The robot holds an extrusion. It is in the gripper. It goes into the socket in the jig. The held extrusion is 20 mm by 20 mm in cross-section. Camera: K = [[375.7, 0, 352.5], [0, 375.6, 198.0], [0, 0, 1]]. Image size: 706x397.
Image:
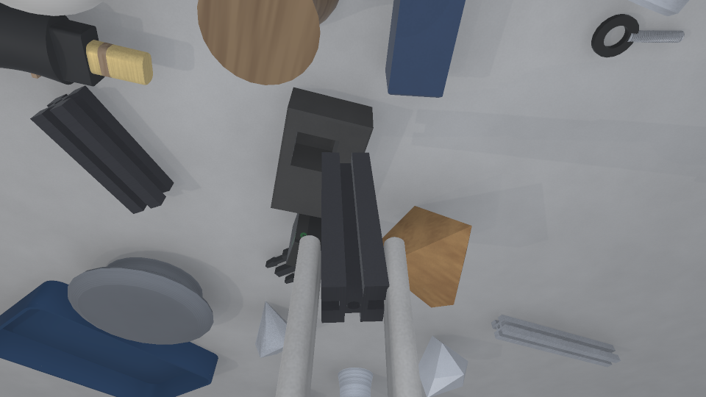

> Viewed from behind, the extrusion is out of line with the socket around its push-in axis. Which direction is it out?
Counterclockwise
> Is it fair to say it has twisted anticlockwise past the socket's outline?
Yes
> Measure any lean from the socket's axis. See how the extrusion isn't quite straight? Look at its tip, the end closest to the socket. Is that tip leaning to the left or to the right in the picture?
Left
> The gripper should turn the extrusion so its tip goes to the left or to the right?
So the tip goes to the right.
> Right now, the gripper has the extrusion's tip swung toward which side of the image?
Left
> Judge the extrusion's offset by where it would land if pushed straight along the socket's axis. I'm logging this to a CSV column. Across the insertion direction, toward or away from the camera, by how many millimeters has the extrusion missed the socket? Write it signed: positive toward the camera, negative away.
8.0
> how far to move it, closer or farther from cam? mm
farther, 8.0 mm
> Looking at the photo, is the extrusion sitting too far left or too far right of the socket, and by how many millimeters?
Too far right, 14.9 mm
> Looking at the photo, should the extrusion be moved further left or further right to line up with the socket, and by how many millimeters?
Further left, 14.9 mm
